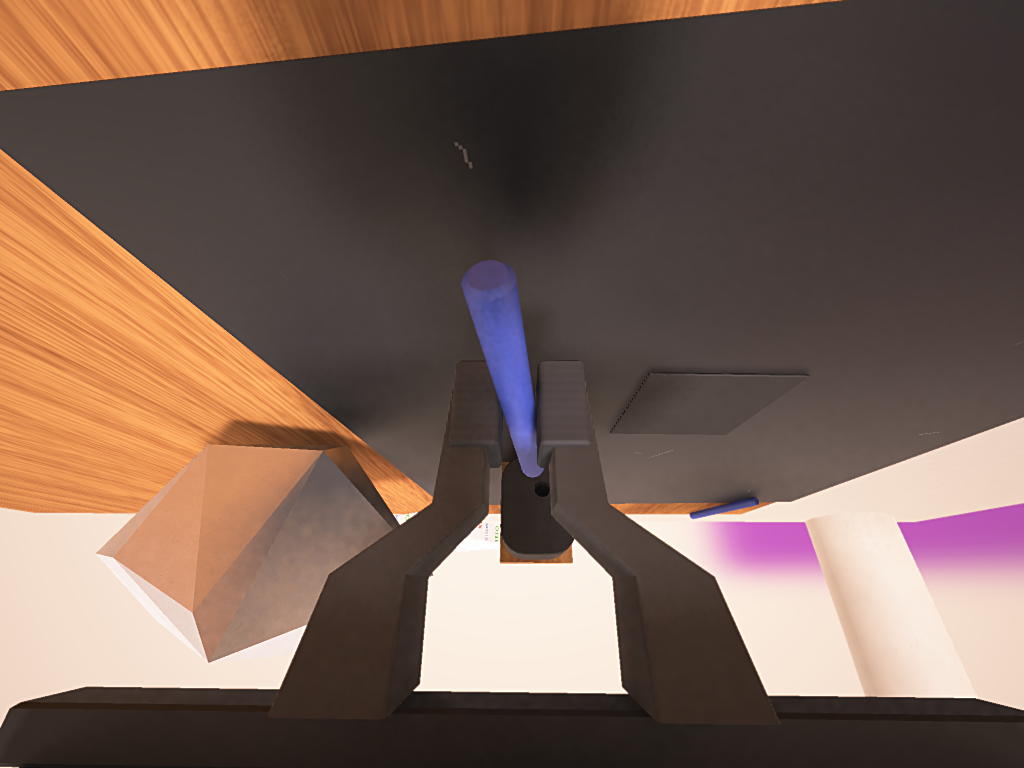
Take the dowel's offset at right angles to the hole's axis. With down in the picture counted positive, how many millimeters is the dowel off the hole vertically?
11 mm

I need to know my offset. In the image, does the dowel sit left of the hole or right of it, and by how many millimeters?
Left of it, 7 mm

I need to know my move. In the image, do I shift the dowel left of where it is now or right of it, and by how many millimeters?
Right of it, 7 mm

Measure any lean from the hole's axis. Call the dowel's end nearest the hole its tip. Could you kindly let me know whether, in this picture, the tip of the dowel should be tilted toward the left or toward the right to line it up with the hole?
The tip should be tilted toward the left.

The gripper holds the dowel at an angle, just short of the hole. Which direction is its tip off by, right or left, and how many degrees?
Right, 6 degrees

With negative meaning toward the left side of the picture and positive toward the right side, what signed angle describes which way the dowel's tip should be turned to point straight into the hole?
-6°
